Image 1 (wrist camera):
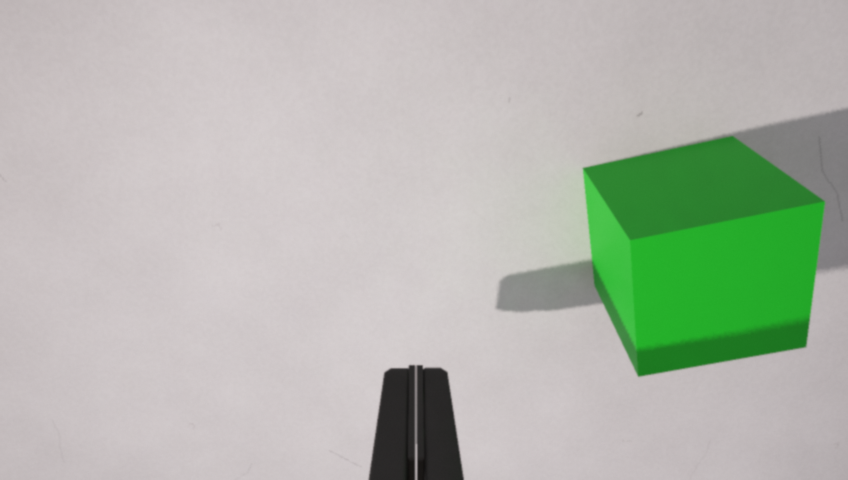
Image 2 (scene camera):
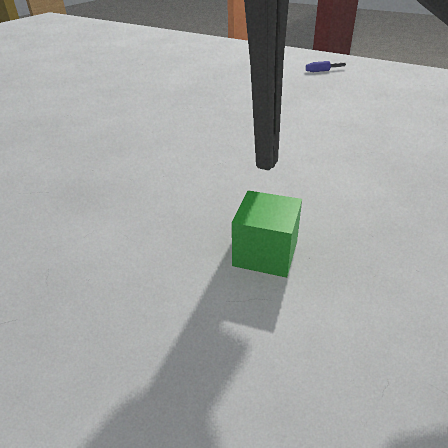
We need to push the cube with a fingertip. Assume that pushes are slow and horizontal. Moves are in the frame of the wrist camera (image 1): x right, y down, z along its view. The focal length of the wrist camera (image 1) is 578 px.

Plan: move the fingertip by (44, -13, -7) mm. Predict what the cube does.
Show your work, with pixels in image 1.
The push goes from (415, 381) to (679, 314).
In image 1, it goes mostly right.
The center of mass is at (687, 251). Projected to the push's height, it's at (703, 272).
The push's line passes below the center of mass.
Pushing right, below the center of mass, turns it counterclockwise.
Answer: It slides, and turns counterclockwise by about 25° (seen from above).

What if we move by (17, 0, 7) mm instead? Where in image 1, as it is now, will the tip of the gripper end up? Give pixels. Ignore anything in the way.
(507, 372)

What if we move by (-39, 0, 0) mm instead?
(196, 381)
